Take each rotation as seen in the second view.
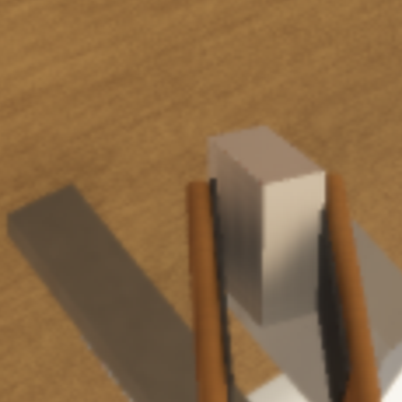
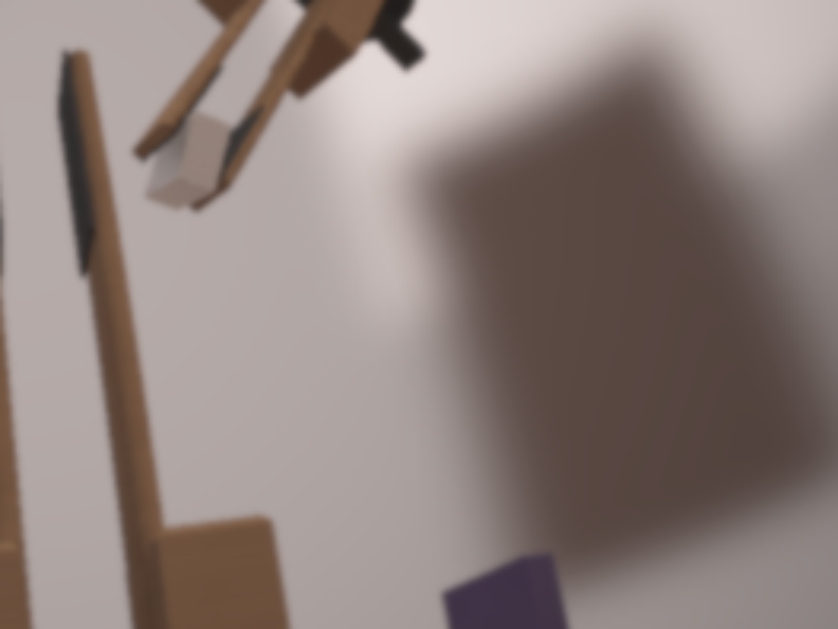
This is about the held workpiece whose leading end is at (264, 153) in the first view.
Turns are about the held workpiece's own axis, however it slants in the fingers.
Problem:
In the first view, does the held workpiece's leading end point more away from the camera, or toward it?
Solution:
Toward
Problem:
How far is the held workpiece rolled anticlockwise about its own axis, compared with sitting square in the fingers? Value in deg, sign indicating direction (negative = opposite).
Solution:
+23
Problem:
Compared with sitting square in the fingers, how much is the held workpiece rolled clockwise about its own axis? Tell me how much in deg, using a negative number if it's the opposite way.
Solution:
-23
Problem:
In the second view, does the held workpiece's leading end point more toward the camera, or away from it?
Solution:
Toward
